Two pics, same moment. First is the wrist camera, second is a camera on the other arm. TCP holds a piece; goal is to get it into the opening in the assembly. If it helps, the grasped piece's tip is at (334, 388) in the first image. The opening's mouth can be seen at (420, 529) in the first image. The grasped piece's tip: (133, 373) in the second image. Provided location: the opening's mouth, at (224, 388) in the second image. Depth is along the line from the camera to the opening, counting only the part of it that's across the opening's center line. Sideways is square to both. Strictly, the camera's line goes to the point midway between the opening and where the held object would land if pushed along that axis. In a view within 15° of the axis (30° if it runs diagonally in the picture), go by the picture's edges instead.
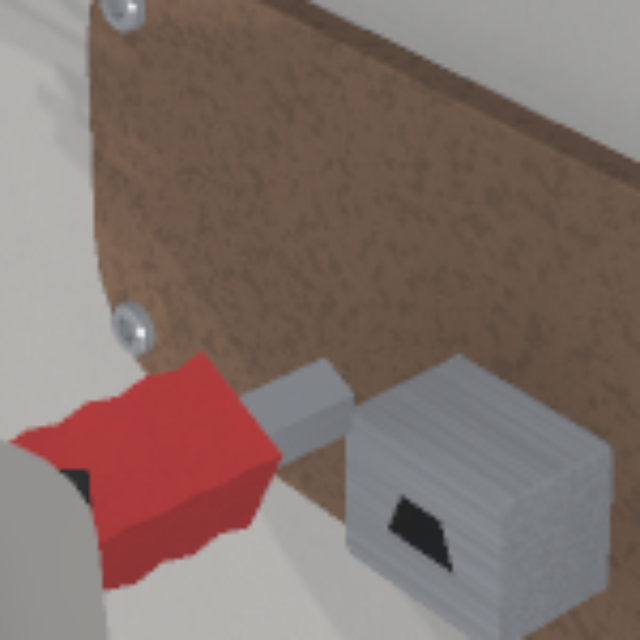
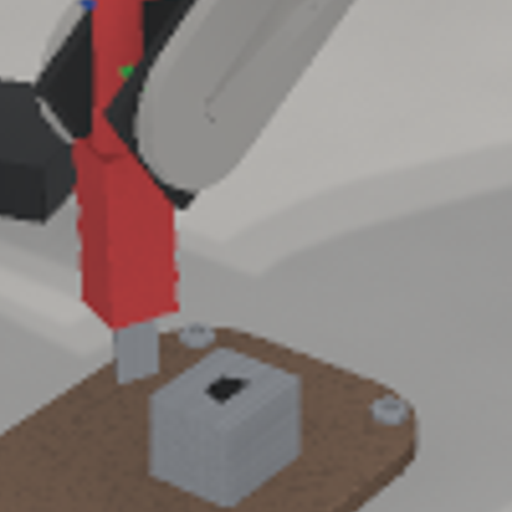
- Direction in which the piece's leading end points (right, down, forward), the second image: [0.05, 0.93, 0.37]
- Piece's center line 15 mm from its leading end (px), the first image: (153, 473)
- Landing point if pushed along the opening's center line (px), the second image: (133, 386)

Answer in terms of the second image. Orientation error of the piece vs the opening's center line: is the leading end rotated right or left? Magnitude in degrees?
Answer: Right, 1.0°
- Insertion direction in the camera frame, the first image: [0.81, -0.25, 0.52]
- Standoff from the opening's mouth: 1.8 mm
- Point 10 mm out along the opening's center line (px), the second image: (224, 311)
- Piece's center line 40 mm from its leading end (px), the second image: (118, 58)

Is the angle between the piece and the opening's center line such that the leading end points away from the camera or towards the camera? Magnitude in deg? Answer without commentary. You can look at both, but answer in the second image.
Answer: Away, 1.3°

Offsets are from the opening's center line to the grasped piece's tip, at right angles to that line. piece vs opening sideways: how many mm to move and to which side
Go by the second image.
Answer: 10.5 mm, right

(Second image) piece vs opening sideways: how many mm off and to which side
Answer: 10.5 mm, left
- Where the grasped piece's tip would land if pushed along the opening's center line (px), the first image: (354, 377)

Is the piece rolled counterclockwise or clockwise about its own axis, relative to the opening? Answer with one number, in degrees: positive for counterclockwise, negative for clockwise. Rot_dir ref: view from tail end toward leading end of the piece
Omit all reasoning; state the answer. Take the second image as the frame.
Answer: -24.5

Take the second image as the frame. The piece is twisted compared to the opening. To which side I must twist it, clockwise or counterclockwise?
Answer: Counterclockwise
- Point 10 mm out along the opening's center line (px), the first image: (306, 592)

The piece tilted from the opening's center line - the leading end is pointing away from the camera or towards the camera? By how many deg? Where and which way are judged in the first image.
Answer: Towards, 1.2°
